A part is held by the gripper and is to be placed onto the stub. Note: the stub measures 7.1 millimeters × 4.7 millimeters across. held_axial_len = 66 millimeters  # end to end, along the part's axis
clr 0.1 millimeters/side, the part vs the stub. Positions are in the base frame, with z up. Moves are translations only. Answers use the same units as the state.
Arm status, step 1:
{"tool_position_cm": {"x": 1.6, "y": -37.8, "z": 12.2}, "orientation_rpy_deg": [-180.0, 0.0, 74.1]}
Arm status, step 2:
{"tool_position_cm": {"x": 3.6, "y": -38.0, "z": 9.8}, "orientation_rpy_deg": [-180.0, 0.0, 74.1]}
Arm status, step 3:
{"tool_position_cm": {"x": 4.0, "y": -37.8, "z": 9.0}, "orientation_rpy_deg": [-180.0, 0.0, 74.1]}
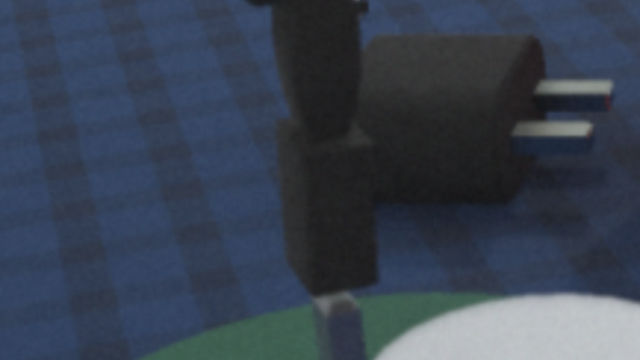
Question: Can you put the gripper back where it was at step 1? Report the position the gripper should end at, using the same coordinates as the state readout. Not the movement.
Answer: {"x": 1.6, "y": -37.8, "z": 12.2}
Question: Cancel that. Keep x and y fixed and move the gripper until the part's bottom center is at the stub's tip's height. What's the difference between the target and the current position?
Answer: {"x": 0.0, "y": 0.0, "z": -0.3}
